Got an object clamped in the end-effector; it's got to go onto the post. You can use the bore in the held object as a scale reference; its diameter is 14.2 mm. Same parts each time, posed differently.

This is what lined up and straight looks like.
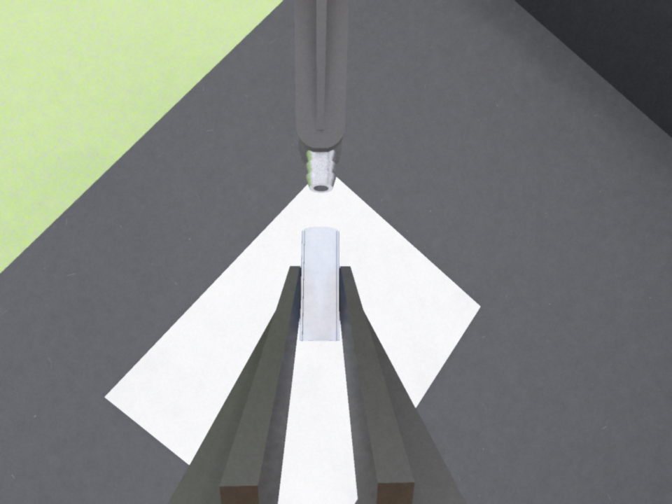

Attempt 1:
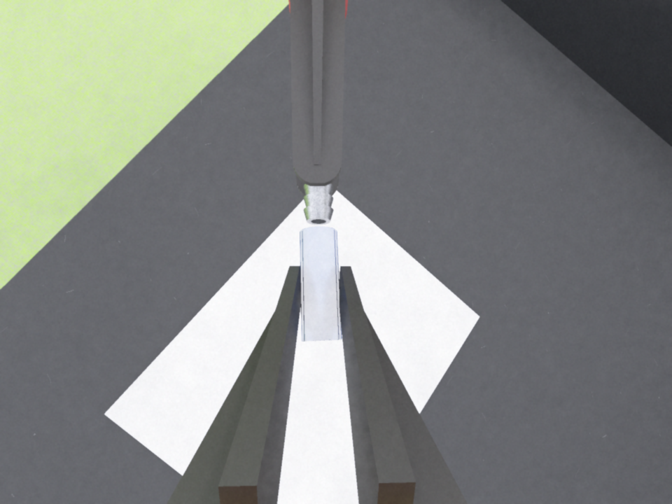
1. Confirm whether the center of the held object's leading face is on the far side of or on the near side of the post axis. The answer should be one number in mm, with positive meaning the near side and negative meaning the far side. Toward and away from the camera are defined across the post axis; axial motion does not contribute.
3.5
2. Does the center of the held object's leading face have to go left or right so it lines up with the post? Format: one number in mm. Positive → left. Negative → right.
0.0
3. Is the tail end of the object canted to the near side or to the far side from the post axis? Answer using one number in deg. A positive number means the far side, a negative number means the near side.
-1
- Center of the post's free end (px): [318, 221]
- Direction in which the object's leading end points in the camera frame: [-0.04, -0.97, 0.23]

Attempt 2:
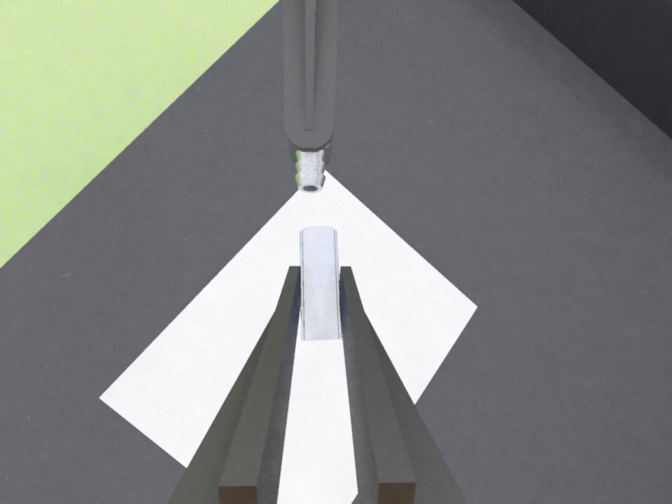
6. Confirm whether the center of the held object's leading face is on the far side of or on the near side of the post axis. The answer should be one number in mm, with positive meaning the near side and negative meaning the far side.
-1.9
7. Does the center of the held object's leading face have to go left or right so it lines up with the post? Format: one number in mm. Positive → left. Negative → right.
3.7
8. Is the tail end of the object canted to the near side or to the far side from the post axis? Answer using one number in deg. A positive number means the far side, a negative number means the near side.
-3
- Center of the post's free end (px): [310, 188]
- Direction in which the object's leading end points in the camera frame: [-0.04, -0.96, 0.26]

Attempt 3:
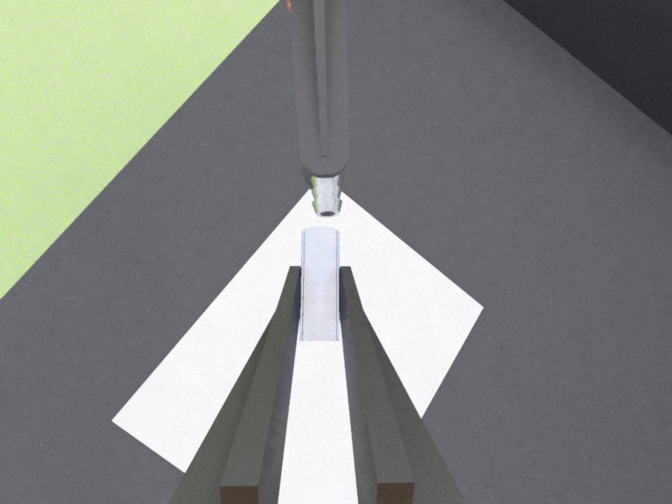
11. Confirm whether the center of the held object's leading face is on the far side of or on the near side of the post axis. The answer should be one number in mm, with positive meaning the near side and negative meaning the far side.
0.9
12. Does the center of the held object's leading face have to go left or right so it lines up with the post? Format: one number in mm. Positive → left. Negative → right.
-3.4
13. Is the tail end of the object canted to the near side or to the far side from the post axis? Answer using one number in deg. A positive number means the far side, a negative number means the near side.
0
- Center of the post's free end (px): [327, 213]
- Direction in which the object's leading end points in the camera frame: [0.00, -0.97, 0.22]

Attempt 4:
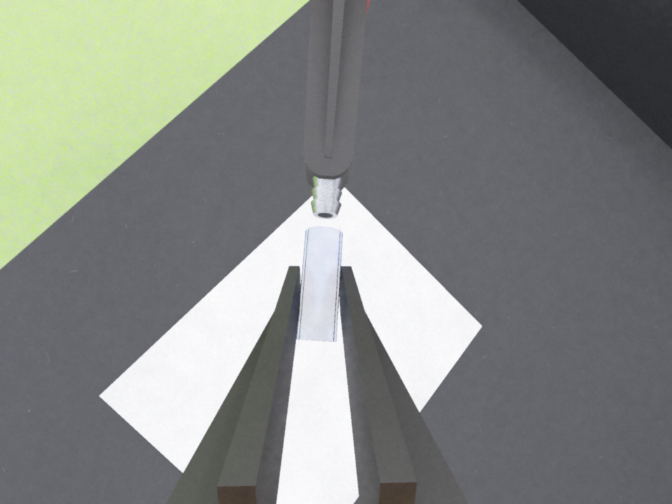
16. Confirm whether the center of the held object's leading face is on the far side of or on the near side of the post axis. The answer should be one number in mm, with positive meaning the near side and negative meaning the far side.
-0.1
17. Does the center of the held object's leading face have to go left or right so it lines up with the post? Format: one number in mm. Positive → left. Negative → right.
0.1
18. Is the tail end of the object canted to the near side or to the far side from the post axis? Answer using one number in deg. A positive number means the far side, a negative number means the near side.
0
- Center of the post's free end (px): [325, 215]
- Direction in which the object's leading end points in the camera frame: [0.06, -0.97, 0.23]

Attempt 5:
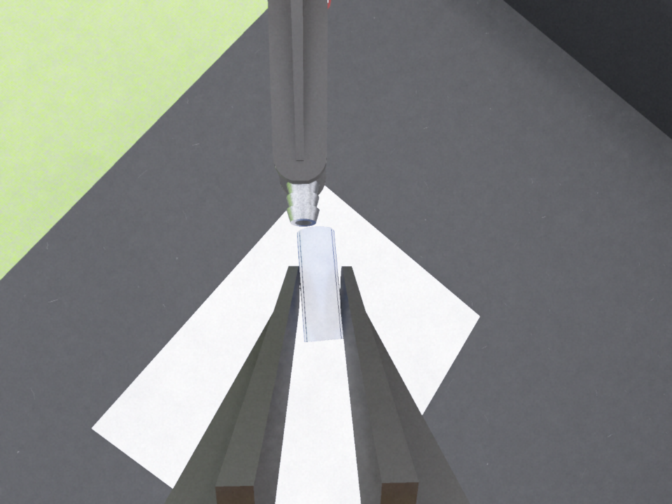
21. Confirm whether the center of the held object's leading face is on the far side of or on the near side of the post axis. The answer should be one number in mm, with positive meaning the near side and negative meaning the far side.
-8.8
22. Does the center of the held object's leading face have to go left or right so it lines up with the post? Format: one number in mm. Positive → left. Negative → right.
5.1
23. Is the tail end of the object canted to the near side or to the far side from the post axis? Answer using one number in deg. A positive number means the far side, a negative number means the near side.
-1
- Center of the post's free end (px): [303, 222]
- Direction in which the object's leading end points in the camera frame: [-0.09, -0.97, 0.23]

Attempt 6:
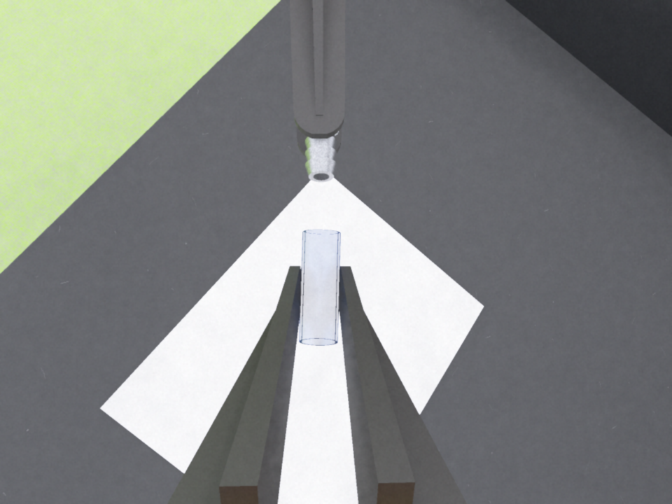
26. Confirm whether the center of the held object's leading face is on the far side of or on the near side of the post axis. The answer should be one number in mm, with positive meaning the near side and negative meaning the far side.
-4.8
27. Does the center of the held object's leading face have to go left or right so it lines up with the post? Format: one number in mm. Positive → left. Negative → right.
-0.2
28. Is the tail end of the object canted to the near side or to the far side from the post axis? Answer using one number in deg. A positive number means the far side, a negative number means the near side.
10
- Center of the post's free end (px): [321, 176]
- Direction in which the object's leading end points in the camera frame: [0.03, -1.00, 0.07]

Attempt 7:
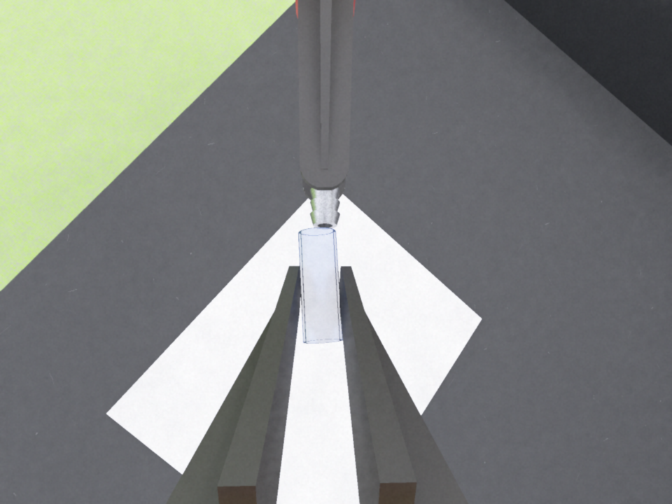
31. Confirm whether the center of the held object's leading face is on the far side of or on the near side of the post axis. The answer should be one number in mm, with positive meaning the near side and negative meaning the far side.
4.8
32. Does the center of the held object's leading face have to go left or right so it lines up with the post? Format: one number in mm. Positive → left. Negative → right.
-3.4
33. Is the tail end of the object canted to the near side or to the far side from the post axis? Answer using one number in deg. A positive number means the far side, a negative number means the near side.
4
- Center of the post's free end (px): [325, 225]
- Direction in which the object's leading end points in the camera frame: [-0.06, -0.99, 0.16]
